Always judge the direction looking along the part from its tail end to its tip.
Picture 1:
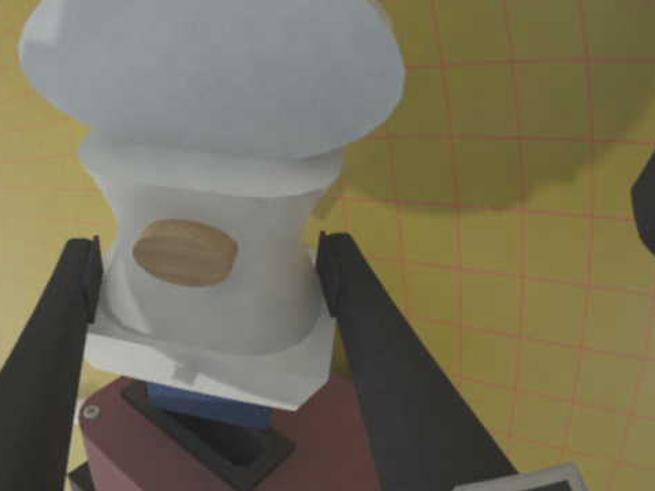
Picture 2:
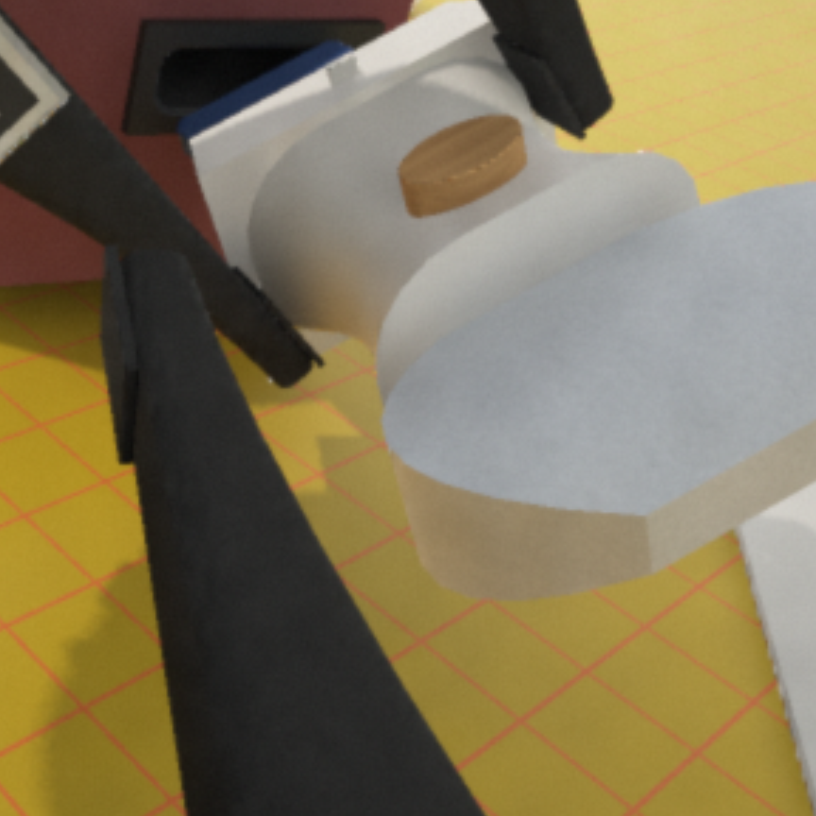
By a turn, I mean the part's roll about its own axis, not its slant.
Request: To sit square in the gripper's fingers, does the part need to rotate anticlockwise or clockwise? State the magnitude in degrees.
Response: anticlockwise, 17°
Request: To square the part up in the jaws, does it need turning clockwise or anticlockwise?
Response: anticlockwise
